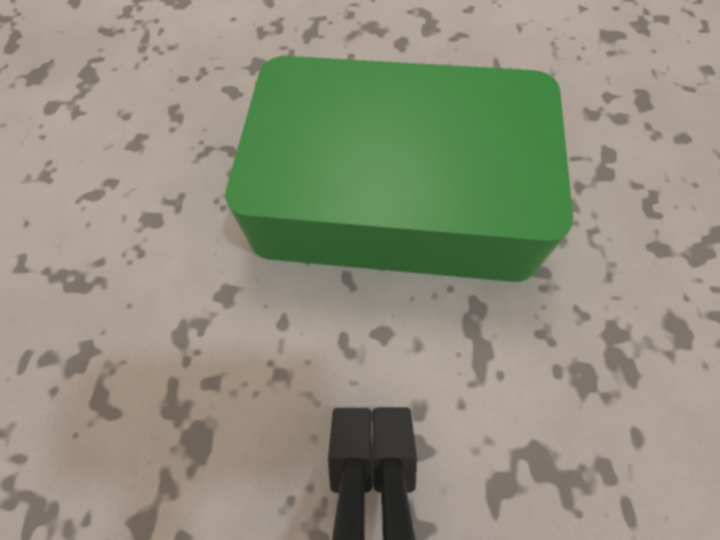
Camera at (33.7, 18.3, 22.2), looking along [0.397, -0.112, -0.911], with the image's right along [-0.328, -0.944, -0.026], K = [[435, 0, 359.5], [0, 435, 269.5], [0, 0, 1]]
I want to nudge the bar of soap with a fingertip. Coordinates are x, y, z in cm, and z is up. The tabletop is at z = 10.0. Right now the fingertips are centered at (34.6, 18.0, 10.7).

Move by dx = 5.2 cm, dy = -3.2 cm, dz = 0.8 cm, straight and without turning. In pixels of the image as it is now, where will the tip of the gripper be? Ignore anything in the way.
(414, 202)

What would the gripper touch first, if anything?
The bar of soap

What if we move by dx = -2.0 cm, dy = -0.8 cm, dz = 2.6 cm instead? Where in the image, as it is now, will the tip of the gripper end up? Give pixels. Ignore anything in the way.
(451, 504)
